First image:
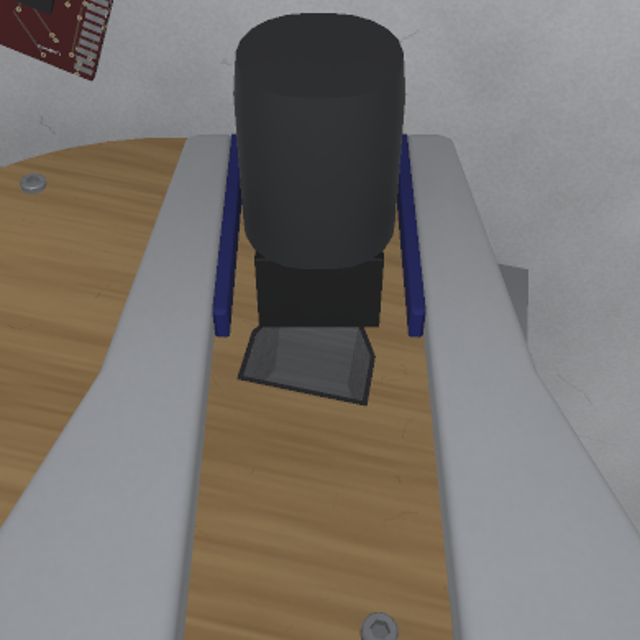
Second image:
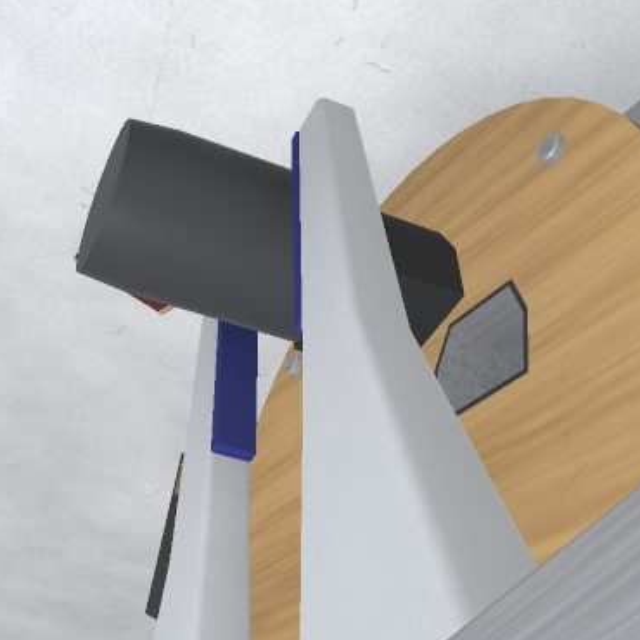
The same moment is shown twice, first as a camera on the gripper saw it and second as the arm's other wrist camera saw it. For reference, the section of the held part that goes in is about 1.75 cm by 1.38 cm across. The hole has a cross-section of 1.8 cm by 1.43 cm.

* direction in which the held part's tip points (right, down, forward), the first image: [-0.01, 0.73, 0.68]

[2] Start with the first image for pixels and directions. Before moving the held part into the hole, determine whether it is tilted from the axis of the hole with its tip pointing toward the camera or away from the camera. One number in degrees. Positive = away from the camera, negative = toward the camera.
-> 4

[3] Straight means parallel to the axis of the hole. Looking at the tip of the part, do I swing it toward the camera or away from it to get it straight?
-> Toward

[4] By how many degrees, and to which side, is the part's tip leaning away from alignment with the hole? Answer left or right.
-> 5 degrees, right

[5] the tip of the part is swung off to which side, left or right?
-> right

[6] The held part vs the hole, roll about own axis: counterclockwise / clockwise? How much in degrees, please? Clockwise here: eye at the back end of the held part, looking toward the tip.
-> counterclockwise, 10°
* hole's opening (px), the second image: (478, 351)
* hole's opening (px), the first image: (311, 351)
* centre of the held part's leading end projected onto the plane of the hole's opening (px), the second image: (476, 324)

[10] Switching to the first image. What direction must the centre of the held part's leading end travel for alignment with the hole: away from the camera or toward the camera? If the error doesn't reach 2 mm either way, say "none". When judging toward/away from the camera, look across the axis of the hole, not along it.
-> toward
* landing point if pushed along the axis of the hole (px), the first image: (313, 329)
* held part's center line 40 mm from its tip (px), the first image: (319, 79)
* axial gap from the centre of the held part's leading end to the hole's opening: 8.7 mm
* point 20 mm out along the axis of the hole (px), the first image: (324, 259)
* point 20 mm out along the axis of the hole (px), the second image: (349, 292)
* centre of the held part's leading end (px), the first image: (319, 291)
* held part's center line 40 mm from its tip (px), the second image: (133, 206)
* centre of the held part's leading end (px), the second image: (423, 299)

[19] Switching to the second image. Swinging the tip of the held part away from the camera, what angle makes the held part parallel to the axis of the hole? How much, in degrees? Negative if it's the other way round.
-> 1
